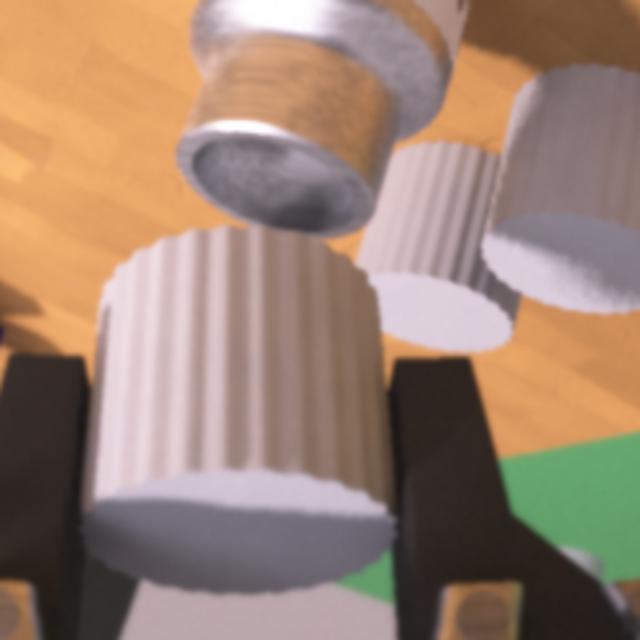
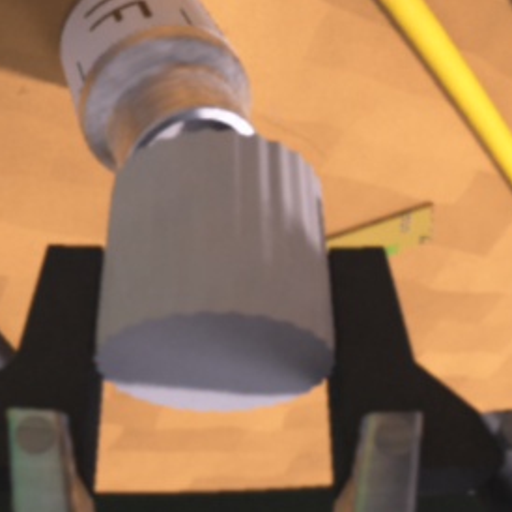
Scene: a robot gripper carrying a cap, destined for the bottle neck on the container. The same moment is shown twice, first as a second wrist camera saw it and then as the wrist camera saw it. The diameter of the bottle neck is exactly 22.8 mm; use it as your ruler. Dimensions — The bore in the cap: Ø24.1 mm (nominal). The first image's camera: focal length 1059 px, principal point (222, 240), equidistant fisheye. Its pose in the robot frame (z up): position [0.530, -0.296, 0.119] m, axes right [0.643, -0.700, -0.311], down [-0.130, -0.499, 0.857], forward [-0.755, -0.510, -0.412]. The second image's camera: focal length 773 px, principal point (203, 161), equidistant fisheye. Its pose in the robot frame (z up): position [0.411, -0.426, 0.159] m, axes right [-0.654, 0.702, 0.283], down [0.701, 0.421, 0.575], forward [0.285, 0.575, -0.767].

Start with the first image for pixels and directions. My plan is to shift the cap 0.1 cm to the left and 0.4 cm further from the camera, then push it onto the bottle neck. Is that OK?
No. That move goes the wrong way. Tilt the cap's tail end 15 degrees to the left and 16 degrees further from the camera, pivoting on its leading end. Shift the cap 0.1 cm to the left and 0.4 cm nearer to the camera. Then slide it straight on.
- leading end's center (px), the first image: (239, 315)
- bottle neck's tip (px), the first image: (272, 187)
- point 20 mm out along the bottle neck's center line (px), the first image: (215, 353)
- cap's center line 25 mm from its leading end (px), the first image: (238, 530)
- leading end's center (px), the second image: (216, 199)
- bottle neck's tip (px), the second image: (194, 167)
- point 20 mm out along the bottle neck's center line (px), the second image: (233, 251)
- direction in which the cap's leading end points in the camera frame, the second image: [0.02, -0.77, 0.64]
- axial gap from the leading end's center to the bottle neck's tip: 1.4 cm
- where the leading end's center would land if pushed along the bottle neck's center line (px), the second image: (190, 145)
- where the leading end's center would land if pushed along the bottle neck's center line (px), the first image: (276, 208)
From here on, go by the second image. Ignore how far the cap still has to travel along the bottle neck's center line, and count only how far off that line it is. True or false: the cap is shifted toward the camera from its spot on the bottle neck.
True
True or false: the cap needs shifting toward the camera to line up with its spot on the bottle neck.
False
